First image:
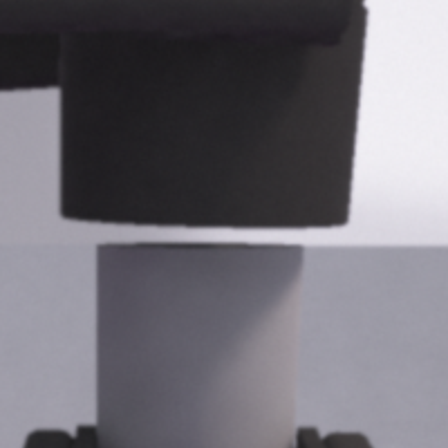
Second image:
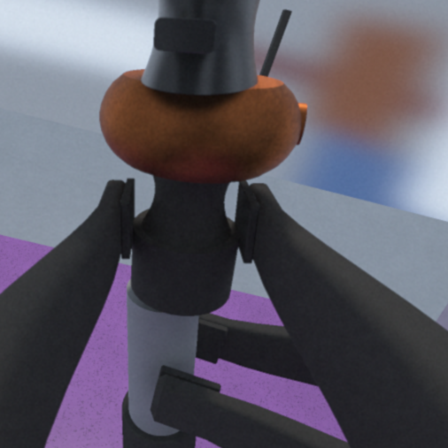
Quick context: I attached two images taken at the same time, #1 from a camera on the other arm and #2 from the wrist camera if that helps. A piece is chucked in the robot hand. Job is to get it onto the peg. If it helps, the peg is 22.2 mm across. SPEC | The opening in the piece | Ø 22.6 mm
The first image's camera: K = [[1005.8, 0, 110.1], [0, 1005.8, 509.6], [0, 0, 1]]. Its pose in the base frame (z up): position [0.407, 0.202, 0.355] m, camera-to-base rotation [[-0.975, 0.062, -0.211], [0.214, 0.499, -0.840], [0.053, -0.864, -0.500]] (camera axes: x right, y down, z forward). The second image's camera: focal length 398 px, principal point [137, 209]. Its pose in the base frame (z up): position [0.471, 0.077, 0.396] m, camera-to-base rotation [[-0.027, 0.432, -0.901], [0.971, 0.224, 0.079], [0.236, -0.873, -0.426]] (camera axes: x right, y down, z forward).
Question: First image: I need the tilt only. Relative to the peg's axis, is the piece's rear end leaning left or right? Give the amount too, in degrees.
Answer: 1° right
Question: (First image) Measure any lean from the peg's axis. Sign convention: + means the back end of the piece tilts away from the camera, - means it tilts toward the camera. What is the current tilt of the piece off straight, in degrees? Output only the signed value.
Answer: -2
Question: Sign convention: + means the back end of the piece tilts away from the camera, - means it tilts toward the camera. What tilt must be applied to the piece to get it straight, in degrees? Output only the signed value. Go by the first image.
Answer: +2
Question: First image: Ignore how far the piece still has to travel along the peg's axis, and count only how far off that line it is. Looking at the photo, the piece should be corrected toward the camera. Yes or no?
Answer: No
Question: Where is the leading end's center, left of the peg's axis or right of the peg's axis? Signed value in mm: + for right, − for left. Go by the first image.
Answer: 0.3
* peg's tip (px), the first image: [199, 244]
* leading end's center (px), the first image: [202, 220]
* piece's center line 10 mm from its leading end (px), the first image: [207, 115]
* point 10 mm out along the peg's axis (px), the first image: [201, 146]
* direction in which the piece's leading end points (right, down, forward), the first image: [-0.02, 0.95, 0.32]
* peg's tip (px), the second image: [163, 288]
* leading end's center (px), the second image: [180, 284]
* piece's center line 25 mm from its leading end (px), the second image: [188, 207]
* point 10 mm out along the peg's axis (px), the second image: [164, 260]
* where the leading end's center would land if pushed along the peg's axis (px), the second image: [179, 291]
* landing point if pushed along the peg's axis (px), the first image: [201, 246]
